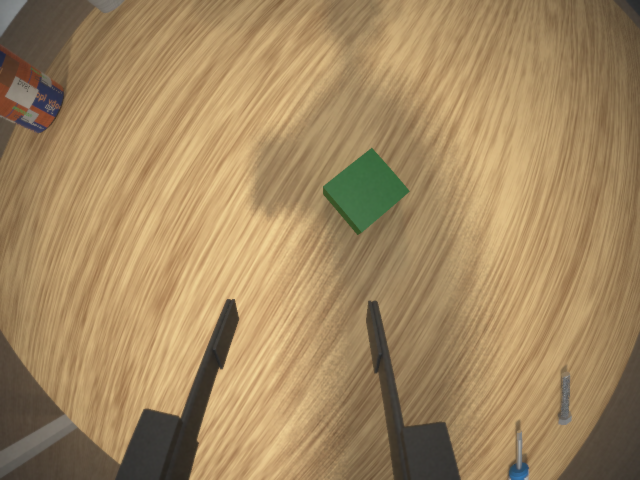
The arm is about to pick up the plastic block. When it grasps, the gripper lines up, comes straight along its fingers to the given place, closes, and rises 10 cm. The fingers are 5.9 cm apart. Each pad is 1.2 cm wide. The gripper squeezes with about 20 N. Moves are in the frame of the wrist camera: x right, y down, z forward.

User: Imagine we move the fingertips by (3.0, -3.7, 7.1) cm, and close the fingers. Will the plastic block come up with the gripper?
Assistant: No

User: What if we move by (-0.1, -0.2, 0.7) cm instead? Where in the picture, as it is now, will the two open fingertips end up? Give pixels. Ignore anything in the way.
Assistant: (239, 302) and (362, 304)

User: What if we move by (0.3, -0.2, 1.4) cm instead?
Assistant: (250, 298) and (369, 299)
